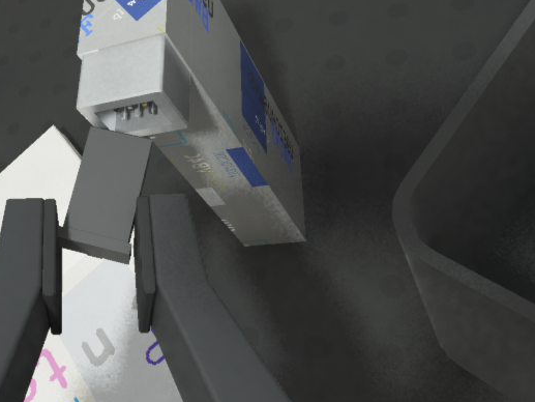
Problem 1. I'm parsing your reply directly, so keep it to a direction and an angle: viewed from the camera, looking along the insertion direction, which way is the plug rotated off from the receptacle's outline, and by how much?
clockwise 27°
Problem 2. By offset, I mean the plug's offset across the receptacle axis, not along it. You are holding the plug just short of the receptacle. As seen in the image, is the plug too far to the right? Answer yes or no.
No
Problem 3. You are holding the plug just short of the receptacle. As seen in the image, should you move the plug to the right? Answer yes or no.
Yes
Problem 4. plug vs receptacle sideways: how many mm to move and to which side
1.8 mm, right
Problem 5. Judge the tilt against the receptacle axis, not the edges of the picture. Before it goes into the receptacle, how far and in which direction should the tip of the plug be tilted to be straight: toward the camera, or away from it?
7° away from the camera
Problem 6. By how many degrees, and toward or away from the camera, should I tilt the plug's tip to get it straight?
7 degrees, away from the camera.
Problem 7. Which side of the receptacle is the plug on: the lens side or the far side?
the far side
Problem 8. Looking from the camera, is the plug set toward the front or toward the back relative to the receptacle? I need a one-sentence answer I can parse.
It is set toward the back.
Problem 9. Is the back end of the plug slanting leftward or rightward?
It slants leftward.
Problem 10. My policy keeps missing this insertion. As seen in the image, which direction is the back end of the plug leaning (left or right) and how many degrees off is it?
Left, 9 degrees
